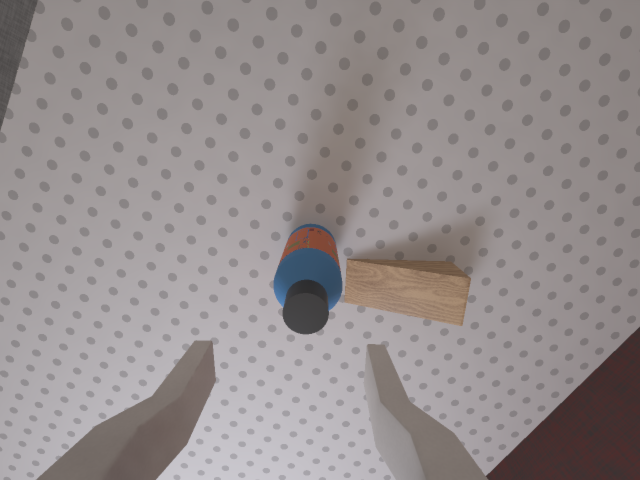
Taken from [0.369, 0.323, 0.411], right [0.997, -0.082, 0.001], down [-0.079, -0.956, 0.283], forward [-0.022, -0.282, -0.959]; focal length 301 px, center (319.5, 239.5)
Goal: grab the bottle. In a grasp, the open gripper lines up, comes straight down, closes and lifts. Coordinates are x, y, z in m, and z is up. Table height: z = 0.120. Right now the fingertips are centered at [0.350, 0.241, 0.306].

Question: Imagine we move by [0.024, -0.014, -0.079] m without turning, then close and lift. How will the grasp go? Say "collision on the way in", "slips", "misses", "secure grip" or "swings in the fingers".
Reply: collision on the way in

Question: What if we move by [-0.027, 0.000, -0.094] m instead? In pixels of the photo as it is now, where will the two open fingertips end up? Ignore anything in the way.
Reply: [220, 276] and [308, 278]

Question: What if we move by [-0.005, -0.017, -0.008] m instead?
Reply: [215, 383] and [352, 386]

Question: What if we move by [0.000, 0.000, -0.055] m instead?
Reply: [246, 298] and [351, 300]

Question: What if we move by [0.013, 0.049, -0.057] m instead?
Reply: [257, 214] and [371, 217]

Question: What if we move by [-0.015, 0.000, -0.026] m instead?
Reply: [202, 329] and [327, 331]

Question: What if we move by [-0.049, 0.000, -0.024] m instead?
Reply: [130, 336] and [257, 339]

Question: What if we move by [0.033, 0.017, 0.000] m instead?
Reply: [289, 319] and [446, 323]

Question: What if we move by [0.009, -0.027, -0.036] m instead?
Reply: [261, 358] and [374, 361]
